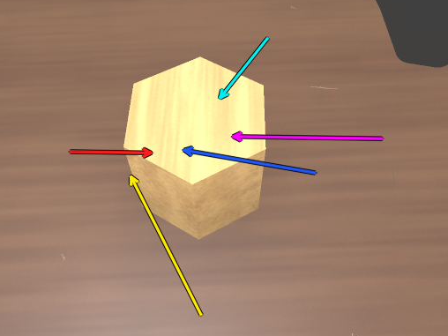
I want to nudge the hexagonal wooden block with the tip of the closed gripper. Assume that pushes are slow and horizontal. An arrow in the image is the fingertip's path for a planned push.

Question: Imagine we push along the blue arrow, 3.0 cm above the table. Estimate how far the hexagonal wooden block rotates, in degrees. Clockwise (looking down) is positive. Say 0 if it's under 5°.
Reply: 36
